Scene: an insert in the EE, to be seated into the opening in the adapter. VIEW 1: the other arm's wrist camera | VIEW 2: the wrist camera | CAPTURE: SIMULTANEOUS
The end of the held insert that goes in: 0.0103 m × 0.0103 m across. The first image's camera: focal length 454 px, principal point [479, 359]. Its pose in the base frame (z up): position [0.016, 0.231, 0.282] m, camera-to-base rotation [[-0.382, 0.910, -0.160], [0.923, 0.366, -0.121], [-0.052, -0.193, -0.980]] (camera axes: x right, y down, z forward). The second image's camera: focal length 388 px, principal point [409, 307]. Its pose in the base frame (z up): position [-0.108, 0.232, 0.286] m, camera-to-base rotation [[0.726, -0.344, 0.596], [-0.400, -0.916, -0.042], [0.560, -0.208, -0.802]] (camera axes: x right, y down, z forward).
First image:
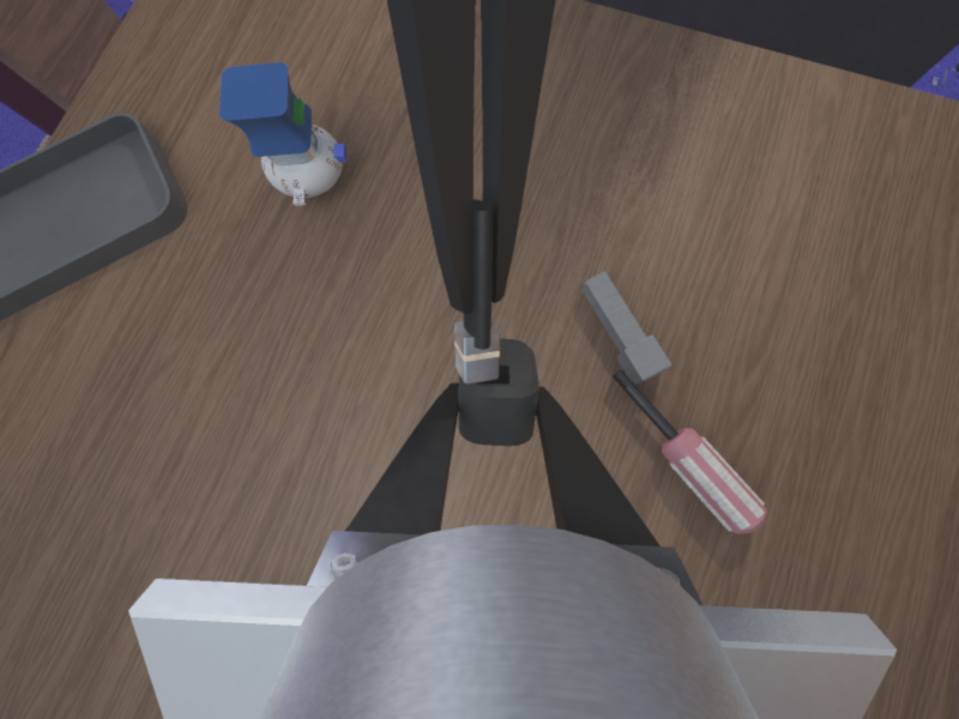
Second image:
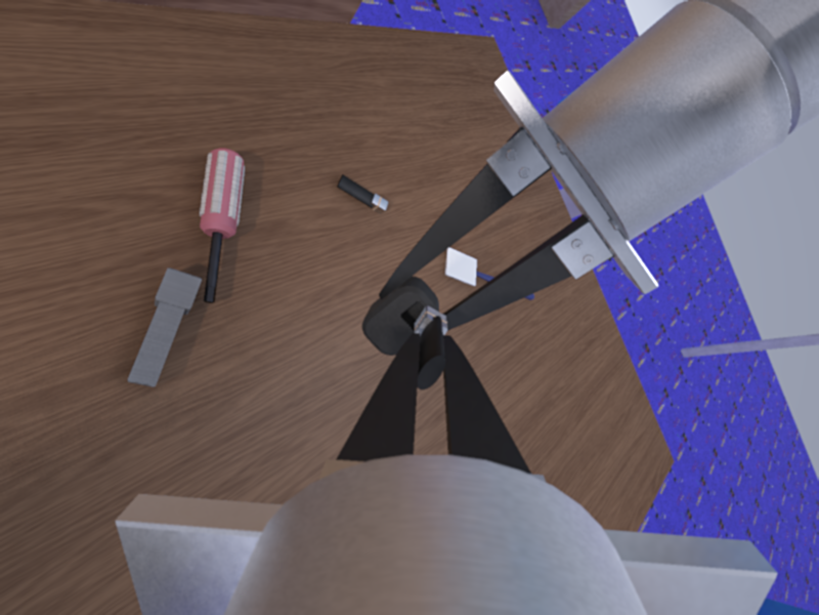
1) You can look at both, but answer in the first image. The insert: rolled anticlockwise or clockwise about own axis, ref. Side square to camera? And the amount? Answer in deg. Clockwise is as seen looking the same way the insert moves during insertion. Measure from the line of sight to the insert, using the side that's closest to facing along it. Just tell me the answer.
anticlockwise, 17 degrees
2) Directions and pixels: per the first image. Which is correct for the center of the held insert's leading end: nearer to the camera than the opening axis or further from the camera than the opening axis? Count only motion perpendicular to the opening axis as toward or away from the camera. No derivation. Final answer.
nearer
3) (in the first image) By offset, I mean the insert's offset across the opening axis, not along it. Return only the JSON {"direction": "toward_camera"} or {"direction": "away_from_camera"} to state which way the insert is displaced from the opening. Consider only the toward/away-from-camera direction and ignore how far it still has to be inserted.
{"direction": "toward_camera"}
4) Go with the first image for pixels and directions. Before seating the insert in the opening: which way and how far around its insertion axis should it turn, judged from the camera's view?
clockwise 19°
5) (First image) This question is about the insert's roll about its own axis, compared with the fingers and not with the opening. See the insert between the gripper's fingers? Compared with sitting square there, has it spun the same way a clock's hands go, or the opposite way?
It has spun the same way as a clock's hands, by 27°.
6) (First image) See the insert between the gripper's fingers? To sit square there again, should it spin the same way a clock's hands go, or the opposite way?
It should spin the opposite way to a clock's hands, by 27°.
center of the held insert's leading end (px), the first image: [476, 372]
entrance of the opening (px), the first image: [490, 373]
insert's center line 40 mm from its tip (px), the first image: [476, 233]
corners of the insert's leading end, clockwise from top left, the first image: [456, 367], [487, 362], [498, 378], [465, 384]
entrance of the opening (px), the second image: [416, 317]
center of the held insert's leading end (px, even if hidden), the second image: [430, 319]
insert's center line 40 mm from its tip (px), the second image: [430, 363]
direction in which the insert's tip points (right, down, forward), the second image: [0.05, -0.34, 0.94]
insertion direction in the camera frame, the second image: [0.07, -0.32, 0.94]
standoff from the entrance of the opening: 2.9 mm
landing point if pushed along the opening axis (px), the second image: [430, 317]
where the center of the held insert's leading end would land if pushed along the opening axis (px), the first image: [476, 381]
